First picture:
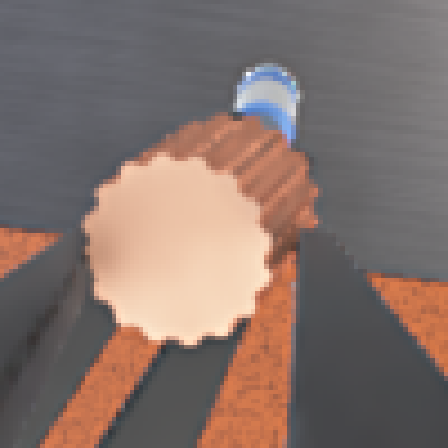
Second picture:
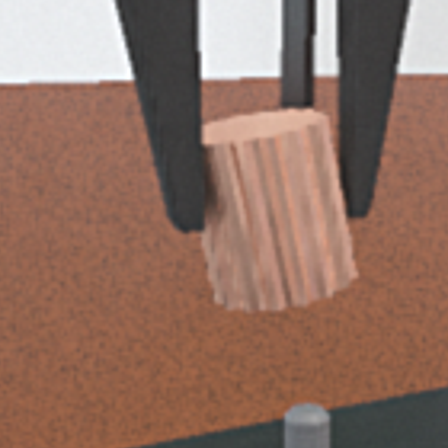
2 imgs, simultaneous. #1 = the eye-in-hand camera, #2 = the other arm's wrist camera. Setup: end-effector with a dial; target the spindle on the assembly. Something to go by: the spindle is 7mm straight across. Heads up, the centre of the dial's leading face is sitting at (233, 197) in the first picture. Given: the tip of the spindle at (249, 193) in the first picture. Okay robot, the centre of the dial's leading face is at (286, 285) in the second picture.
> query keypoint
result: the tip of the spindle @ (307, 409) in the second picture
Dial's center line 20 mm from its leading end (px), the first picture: (186, 240)
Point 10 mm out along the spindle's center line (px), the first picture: (245, 212)
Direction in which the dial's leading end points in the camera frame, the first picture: [0.14, -0.13, 0.98]
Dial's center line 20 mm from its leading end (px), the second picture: (258, 153)
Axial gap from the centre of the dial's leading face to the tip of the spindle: 0.0186 m
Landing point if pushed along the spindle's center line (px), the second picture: (287, 401)
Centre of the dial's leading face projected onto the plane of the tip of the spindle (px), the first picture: (241, 163)
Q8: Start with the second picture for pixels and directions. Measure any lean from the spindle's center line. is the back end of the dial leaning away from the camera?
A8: no
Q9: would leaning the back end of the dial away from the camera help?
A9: yes
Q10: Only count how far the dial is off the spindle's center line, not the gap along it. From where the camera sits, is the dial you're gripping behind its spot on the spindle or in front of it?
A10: Behind
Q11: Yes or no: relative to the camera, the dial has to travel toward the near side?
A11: Yes
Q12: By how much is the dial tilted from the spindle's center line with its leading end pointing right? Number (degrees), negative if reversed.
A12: 10
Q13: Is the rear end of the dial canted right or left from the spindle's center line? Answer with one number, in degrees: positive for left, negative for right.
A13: 10
